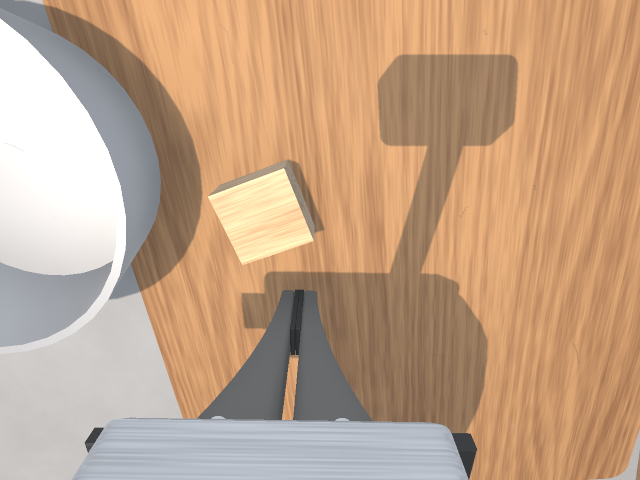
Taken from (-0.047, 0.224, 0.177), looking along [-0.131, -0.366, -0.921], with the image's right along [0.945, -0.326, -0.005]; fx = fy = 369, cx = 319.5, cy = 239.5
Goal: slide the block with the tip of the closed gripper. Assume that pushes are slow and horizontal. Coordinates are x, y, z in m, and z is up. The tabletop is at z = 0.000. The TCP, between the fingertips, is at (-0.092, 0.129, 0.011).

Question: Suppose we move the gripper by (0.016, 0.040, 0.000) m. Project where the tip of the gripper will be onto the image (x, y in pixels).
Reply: (301, 224)

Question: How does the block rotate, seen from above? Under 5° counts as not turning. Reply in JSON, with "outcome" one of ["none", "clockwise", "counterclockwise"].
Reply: {"outcome": "counterclockwise"}

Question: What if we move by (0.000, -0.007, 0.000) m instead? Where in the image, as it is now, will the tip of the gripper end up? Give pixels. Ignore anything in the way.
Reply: (304, 311)
